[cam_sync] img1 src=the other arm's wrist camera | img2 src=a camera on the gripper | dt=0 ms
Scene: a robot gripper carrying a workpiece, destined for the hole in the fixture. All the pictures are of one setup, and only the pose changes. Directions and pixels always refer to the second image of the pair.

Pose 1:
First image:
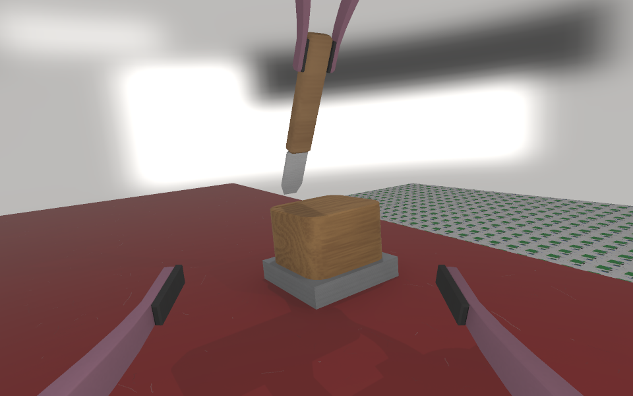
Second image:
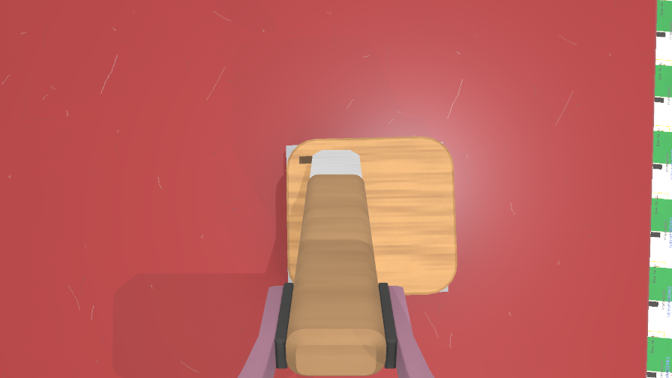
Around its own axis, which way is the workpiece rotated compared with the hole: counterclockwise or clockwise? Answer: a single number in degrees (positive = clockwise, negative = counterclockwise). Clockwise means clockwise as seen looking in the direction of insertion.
+1
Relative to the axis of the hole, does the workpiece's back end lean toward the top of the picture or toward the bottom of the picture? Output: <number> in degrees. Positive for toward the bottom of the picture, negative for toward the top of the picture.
+27
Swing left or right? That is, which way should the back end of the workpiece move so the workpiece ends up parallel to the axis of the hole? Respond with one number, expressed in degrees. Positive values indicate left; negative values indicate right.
+1
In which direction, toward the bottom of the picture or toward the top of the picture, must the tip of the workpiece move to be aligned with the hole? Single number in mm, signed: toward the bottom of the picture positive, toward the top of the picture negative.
+2.2
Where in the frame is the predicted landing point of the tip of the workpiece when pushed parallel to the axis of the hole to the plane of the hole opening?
(336, 154)
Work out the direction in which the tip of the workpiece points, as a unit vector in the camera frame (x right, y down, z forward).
[0.00, -0.39, 0.92]
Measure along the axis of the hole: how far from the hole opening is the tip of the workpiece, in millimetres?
8.7 mm

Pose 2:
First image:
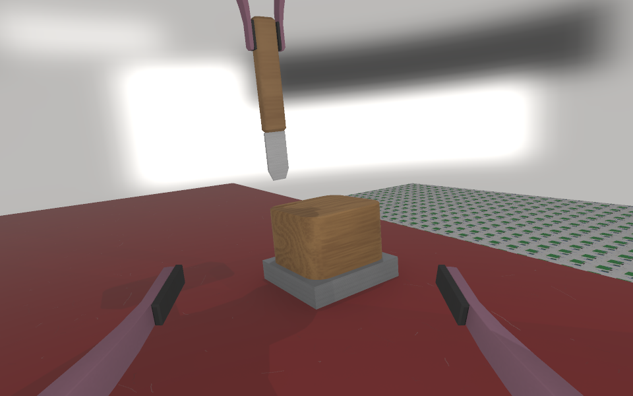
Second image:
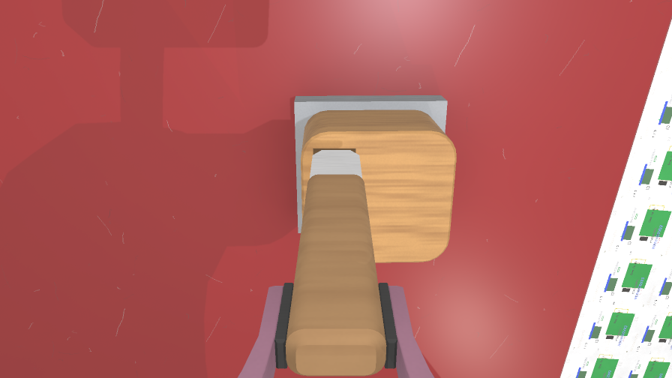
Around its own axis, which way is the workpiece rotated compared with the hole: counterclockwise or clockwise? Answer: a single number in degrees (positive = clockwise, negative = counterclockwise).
0
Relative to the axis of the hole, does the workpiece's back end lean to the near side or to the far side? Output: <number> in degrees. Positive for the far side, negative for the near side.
+2
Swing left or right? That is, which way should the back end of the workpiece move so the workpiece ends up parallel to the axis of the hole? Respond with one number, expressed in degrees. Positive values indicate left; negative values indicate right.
-2
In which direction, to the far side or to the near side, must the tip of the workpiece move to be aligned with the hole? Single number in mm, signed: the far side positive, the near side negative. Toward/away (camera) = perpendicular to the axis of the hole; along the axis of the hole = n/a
+6.5
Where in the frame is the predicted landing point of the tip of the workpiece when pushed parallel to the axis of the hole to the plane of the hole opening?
(334, 137)
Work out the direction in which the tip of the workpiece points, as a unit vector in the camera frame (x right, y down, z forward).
[0.00, -0.39, 0.92]
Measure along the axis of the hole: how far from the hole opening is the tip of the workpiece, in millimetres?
20.3 mm

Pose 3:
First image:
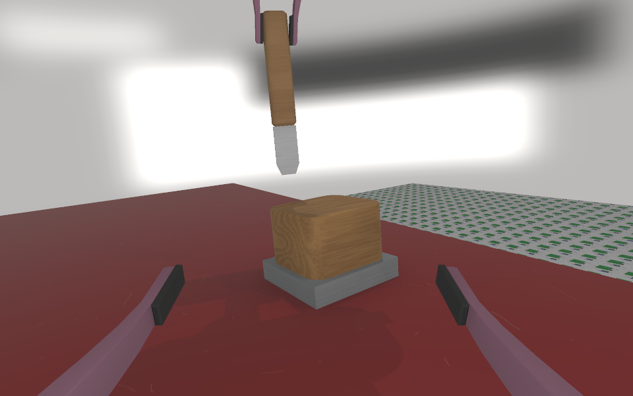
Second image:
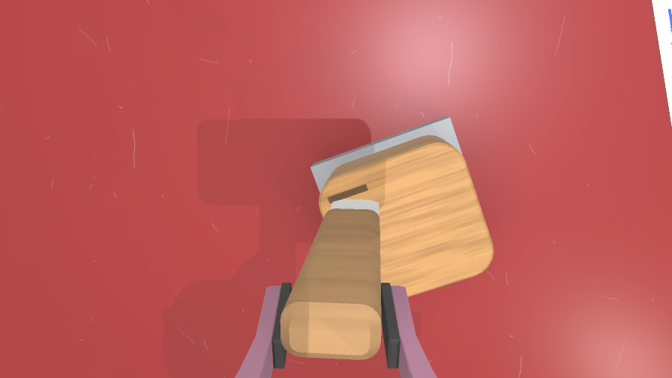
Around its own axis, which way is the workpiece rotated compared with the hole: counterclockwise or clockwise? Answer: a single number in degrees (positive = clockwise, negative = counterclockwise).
+21
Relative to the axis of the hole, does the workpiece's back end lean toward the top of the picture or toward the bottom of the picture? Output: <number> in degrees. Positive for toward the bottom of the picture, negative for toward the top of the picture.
0
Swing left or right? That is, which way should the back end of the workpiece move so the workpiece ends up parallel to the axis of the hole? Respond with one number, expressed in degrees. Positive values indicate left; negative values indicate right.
0
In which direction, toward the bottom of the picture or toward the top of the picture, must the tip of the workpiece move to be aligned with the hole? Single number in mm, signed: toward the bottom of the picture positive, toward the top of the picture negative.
+1.9
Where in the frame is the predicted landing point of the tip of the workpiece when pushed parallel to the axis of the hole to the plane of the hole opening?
(358, 189)
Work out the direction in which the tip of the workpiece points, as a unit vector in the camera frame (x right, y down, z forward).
[0.08, -0.18, 0.98]
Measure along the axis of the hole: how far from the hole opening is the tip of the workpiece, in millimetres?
24.0 mm

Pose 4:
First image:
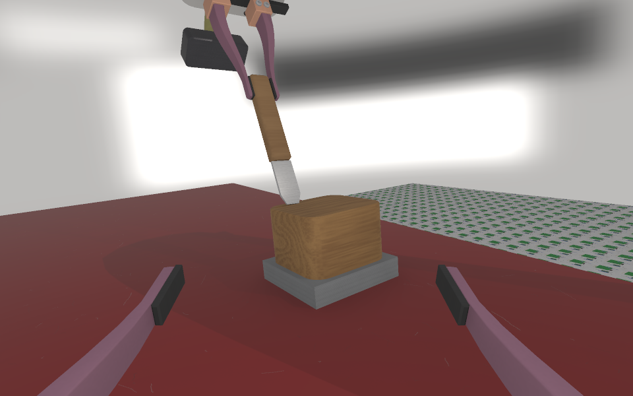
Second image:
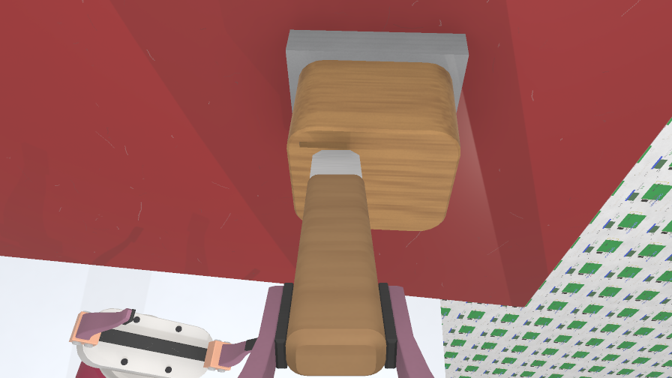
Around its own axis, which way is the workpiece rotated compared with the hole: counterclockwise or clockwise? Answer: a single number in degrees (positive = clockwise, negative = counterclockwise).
0
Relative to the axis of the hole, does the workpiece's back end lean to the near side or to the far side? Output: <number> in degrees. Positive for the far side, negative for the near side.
-27
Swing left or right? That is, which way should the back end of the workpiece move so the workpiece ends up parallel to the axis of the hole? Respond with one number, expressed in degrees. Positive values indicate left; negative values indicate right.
+1
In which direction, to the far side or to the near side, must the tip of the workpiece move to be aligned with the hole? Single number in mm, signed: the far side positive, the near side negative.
-1.7
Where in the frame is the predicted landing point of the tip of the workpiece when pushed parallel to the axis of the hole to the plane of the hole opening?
(336, 149)
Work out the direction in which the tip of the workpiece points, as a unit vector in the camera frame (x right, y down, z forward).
[0.00, -0.39, 0.92]
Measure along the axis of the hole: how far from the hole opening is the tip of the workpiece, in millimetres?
0.8 mm

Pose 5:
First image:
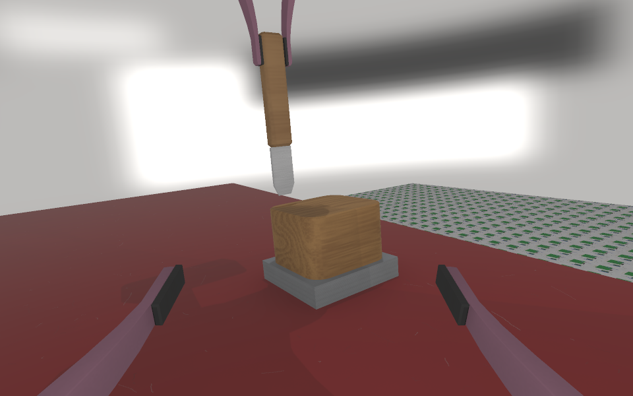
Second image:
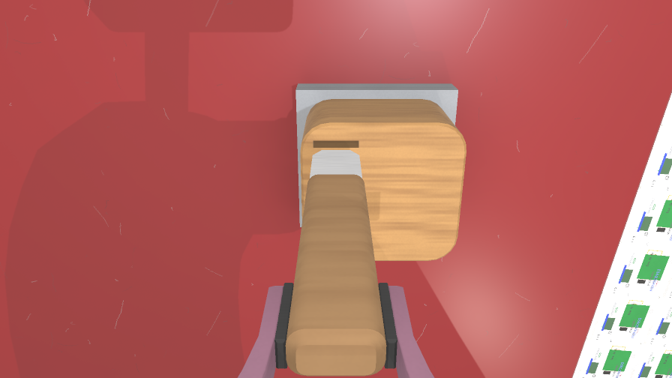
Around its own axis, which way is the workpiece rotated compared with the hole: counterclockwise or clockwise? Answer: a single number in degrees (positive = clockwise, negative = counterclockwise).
0
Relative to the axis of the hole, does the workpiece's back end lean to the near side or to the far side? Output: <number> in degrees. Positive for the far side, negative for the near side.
0
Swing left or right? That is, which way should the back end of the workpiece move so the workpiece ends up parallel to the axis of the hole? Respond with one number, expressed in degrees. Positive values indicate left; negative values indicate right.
0
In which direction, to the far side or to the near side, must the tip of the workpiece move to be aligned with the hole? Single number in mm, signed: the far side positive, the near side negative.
0.0
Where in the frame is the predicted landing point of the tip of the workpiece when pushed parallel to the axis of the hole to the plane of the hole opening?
(336, 144)
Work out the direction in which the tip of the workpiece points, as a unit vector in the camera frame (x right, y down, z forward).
[0.00, -0.39, 0.92]
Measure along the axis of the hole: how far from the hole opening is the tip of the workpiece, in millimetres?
8.9 mm
